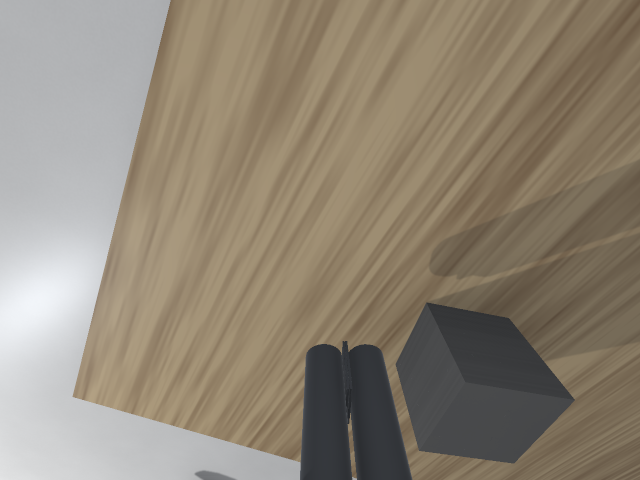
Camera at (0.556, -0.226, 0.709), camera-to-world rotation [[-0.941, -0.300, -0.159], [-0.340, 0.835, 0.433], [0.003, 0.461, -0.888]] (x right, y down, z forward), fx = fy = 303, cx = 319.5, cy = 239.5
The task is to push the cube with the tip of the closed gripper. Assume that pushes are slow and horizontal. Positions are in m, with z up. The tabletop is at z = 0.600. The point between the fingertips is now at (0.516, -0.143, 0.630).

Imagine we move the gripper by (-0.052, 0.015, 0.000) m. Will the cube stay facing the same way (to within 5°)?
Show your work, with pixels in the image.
The push goes from (343, 358) to (446, 411).
In the image, it goes mostly right.
The center of mass is at (467, 378). Projected to the push's height, it's at (477, 397).
The push's line passes below the center of mass.
Pushing right, below the center of mass, turns it counterclockwise.
Answer: No

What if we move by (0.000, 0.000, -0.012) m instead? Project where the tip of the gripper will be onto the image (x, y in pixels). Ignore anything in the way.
(342, 333)

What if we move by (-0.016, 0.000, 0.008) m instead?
(386, 387)

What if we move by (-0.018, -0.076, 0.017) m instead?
(552, 212)

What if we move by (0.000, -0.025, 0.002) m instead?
(371, 312)

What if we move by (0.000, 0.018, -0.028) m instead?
(325, 336)

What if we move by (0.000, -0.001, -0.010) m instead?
(342, 336)
